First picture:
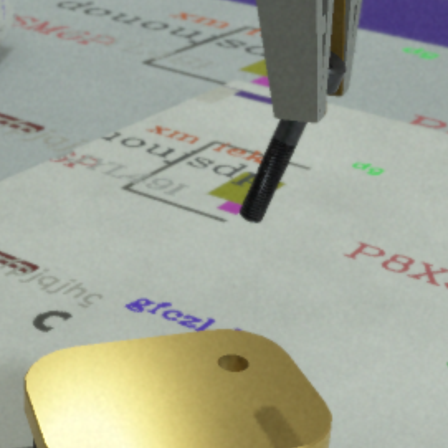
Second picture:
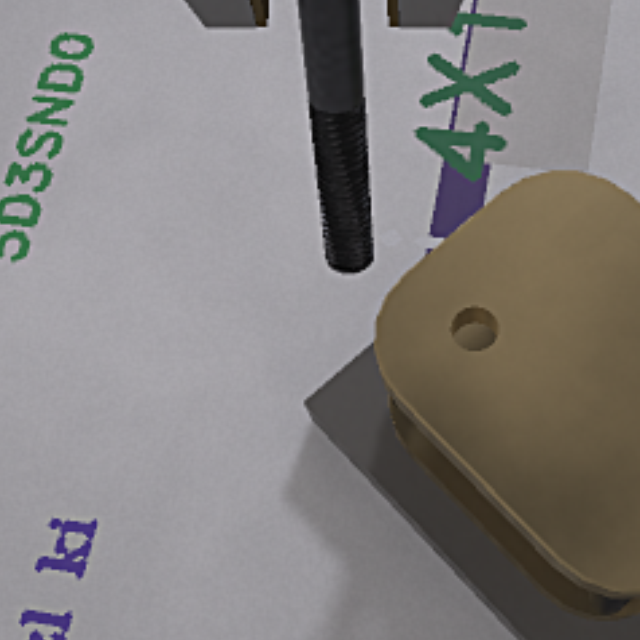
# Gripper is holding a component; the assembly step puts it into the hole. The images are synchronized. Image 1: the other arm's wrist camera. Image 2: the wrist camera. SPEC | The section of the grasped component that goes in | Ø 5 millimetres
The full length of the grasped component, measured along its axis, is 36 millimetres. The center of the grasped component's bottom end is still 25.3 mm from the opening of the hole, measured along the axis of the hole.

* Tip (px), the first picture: (250, 215)
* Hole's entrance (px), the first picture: (233, 363)
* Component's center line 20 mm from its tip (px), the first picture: (289, 131)
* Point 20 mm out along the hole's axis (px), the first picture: (241, 270)
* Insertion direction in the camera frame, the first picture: [-0.06, 0.91, 0.40]
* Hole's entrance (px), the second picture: (474, 328)
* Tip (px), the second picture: (349, 258)
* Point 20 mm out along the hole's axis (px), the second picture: (474, 250)
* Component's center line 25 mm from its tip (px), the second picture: (330, 23)
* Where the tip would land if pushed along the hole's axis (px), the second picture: (375, 355)
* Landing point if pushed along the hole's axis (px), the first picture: (240, 329)
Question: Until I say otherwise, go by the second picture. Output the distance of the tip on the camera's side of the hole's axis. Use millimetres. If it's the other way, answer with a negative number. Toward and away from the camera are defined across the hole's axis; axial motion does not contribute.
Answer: 2
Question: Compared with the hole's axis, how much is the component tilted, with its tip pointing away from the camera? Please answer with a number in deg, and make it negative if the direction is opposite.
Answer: -18
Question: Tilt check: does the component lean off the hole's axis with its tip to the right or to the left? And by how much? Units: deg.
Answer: Left, 5°
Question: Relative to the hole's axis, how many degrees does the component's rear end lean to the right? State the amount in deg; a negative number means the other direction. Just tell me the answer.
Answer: 5
